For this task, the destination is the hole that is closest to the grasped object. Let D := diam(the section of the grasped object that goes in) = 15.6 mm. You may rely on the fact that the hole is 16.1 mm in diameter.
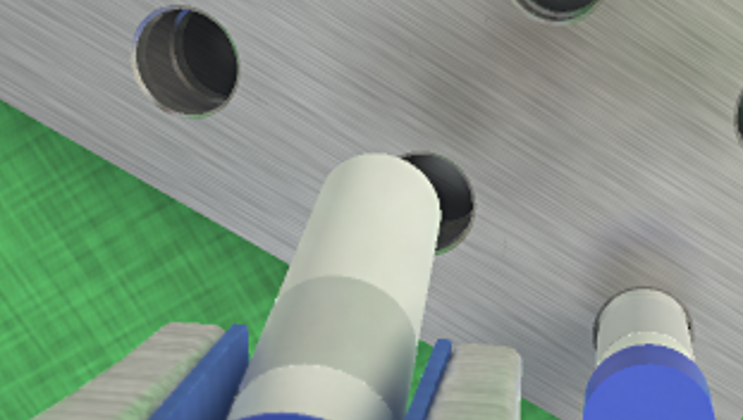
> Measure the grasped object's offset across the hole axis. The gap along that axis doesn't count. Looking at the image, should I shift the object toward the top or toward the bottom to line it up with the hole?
Shift it toward the bottom of the image.
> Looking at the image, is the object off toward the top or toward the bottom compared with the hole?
It's off toward the top of the image.
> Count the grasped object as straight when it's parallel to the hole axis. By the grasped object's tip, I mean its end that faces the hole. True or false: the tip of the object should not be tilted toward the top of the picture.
True
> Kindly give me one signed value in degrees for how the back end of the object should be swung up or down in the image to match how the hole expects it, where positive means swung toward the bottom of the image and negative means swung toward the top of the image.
-10.2°
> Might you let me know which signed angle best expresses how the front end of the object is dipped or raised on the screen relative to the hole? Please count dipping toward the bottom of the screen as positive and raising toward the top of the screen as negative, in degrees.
-10.2°
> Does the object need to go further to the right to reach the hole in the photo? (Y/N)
N
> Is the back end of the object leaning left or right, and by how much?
Right, 3.0°
